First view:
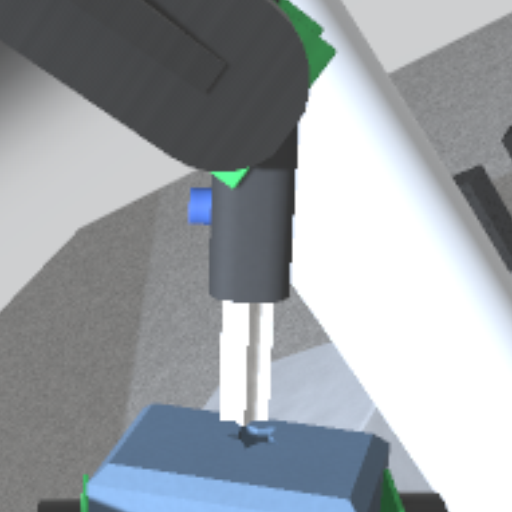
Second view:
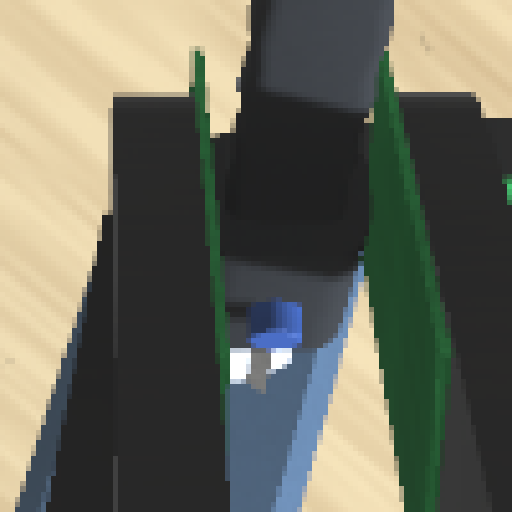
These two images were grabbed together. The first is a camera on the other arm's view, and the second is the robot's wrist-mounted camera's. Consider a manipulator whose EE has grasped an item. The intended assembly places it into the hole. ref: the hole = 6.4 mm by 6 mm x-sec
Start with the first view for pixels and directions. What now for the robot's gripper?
Turn the item 15° clockwise, as seen from its back end. Move the item 1.2 mm right and 6.9 mm away from the camera. Then guide it straight in.
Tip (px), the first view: (243, 416)
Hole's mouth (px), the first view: (253, 435)
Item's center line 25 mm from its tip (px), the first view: (252, 180)
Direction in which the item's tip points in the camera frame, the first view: [-0.03, 0.87, 0.48]
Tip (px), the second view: (251, 362)
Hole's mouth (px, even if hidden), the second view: (152, 365)
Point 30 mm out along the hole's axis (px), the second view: (165, 213)
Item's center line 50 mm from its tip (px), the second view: (311, 64)
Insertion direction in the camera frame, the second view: [-0.06, 0.41, 0.91]
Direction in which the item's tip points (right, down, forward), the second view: [-0.06, 0.41, 0.91]
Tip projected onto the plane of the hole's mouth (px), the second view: (246, 386)
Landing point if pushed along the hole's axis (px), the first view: (241, 463)
